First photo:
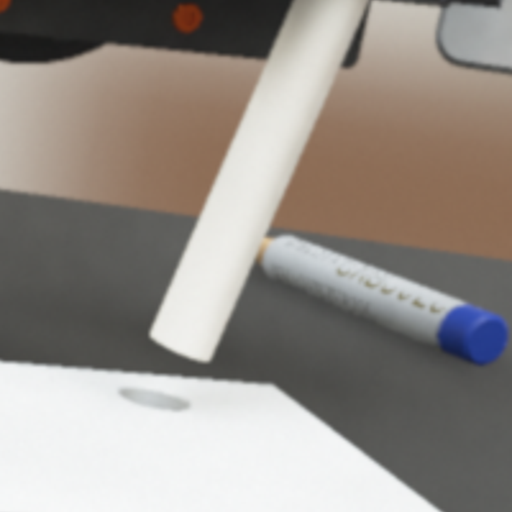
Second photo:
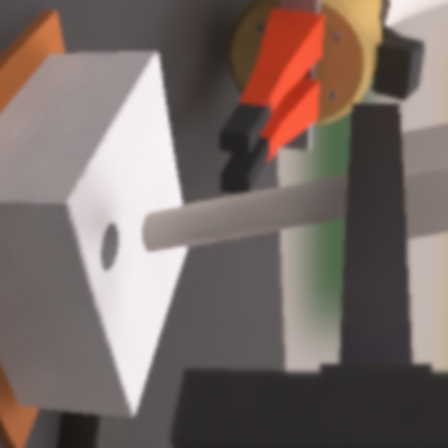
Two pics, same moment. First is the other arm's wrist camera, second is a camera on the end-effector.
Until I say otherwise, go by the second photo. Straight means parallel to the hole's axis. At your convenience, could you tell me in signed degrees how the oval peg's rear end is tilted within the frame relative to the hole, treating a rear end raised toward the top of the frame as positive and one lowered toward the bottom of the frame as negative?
+10°
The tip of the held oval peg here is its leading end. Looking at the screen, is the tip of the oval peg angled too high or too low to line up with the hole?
Too low
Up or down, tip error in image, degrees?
Down 10°
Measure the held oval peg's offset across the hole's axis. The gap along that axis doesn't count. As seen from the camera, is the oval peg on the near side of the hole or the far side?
far
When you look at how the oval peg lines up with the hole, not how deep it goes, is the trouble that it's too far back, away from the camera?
Yes
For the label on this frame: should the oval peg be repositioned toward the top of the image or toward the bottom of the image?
Bottom
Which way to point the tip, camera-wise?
Toward the camera.
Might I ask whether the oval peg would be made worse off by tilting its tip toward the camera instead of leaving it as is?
No
